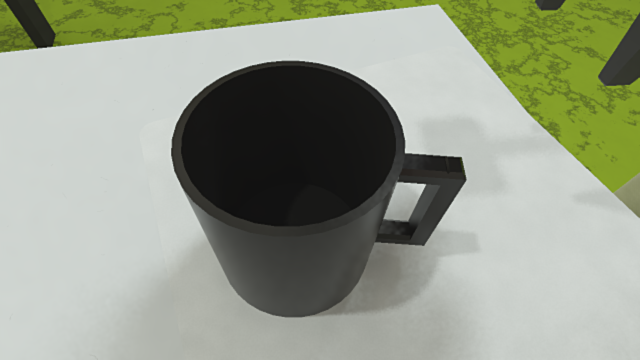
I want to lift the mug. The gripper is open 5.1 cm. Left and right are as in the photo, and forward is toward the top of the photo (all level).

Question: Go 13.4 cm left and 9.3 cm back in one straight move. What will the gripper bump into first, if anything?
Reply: Nothing
